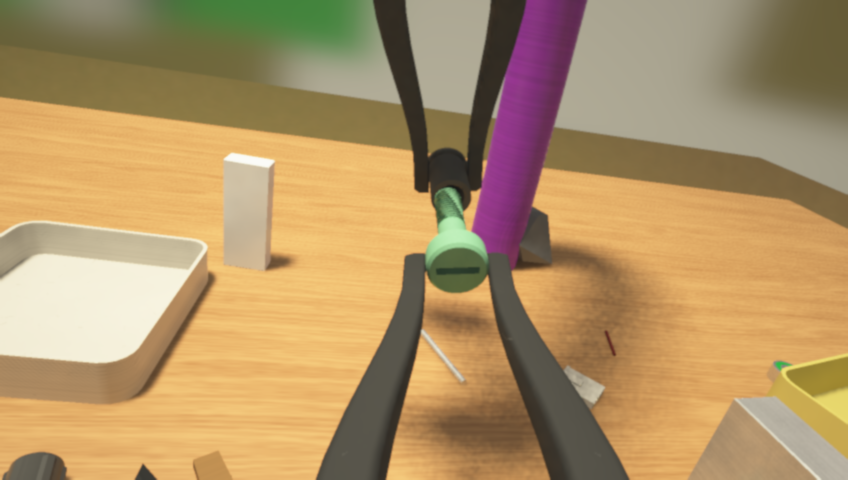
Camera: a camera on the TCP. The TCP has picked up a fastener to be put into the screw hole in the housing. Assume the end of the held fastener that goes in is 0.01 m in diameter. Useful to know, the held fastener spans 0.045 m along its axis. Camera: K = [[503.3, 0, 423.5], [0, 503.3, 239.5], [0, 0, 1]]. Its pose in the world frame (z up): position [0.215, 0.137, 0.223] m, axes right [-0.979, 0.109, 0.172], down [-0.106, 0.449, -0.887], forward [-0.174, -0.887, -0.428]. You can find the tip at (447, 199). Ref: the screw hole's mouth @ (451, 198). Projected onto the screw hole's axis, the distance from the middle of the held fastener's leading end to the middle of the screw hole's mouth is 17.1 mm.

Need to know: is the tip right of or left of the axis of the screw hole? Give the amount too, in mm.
Left, 1.6 mm

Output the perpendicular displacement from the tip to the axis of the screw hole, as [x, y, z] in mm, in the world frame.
[-4.6, -0.7, -8.1]

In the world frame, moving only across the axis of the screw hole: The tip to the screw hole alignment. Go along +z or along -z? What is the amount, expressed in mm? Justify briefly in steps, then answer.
Move right ≈ 1.6 mm, along [-0.94, 0.09, 0.33]
Move farther from the camera ≈ 9.2 mm, along [-0.34, -0.09, -0.94]
z: 1.6 × 0.33 + 9.2 × -0.94 = -8.1 mm
So: -z, 8.1 mm

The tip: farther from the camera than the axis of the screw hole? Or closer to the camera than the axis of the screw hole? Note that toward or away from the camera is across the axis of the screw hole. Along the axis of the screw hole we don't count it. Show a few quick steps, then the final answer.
Tip at (447, 199), screw hole at (451, 198)
Gap along the axis ≈ 17.1 mm
Pushed straight in, it lands at (444, 178)
Its miss has a component of 20.2 px closer to the camera
Scale that way ≈ 2.19 px/mm
Offset = 20.2 / 2.19 = 9.2 mm
So: Closer

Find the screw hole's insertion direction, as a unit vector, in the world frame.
[-0.06, -0.99, 0.12]

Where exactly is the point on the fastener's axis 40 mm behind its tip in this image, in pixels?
(456, 261)

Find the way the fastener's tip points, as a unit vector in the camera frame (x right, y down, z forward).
[-0.03, -0.54, 0.84]

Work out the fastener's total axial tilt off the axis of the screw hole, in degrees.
0°
